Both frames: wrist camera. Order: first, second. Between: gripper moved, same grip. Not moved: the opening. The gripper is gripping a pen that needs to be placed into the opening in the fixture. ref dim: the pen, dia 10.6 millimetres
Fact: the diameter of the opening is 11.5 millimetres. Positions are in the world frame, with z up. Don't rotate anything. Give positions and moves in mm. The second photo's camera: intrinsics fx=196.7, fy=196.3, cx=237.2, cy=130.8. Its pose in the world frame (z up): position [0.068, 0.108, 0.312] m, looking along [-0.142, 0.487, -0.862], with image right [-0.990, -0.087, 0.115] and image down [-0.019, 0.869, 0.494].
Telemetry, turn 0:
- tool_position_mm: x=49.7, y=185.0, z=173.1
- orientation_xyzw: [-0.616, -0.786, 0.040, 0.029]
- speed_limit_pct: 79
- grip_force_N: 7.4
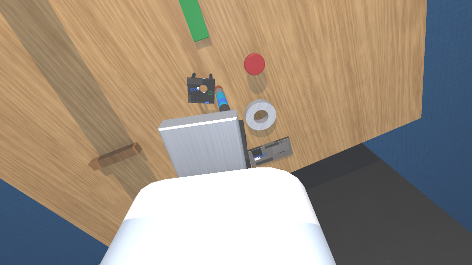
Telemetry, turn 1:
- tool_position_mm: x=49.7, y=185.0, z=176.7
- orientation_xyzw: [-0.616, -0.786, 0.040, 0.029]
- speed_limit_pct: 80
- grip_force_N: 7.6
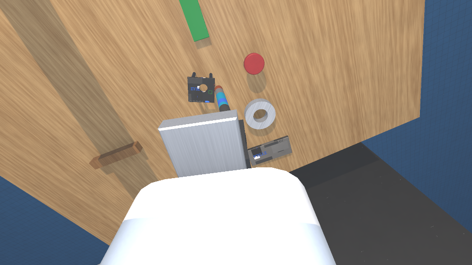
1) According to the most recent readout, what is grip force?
7.6 N

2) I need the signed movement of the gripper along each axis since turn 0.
x=0.0, y=0.0, z=3.6

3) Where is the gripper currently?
x=49.7, y=185.0, z=176.7
